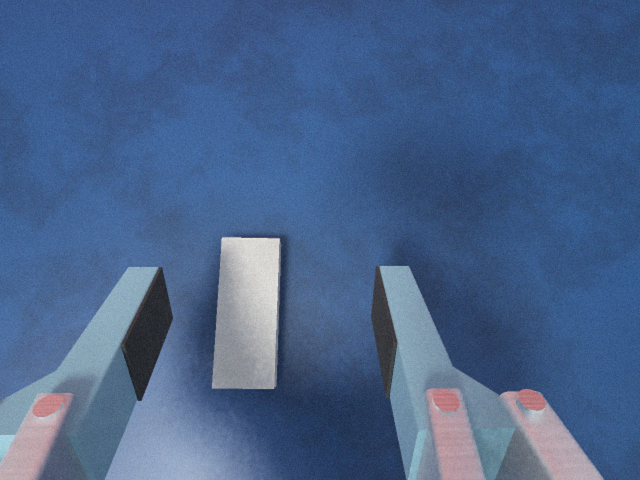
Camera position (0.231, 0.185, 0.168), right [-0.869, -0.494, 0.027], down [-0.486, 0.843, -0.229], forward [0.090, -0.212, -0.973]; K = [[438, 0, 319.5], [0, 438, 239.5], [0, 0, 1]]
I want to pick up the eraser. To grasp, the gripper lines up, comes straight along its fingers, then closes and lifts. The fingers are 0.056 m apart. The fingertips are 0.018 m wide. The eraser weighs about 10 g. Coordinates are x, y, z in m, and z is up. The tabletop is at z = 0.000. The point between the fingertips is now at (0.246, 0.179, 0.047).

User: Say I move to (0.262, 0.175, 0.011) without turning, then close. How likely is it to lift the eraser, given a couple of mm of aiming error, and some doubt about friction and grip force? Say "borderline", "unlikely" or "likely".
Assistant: likely
